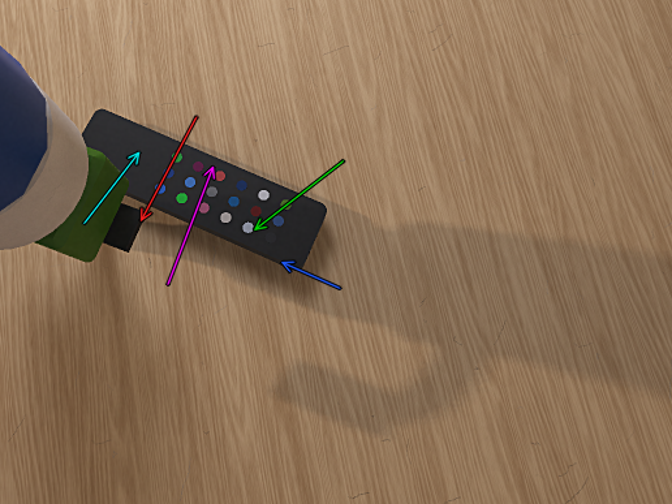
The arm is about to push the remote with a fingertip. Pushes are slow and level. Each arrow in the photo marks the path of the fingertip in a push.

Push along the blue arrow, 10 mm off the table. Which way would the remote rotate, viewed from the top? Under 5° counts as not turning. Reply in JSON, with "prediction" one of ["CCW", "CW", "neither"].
{"prediction": "neither"}
